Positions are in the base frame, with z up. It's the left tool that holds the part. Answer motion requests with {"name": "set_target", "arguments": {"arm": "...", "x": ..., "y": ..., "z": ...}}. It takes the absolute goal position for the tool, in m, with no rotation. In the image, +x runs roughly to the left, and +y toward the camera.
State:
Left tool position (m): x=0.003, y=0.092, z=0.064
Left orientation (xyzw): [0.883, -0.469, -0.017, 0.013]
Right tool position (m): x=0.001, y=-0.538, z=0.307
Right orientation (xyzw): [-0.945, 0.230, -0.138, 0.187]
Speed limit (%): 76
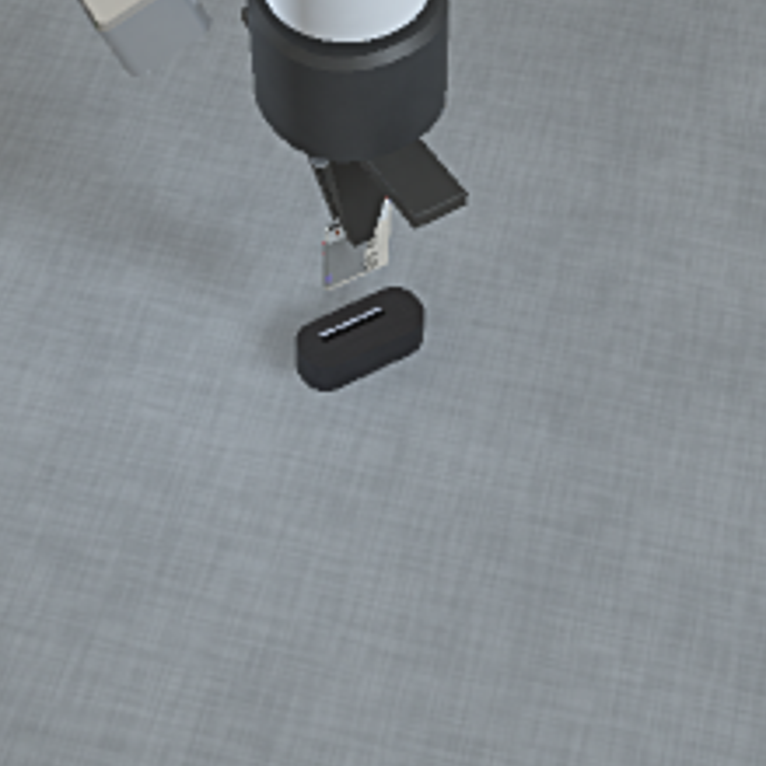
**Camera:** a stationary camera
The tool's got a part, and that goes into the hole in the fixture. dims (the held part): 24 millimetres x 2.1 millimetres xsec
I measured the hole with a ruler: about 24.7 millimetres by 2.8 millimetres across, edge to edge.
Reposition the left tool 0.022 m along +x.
{"name": "set_target", "arguments": {"arm": "left", "x": 0.025, "y": 0.092, "z": 0.064}}
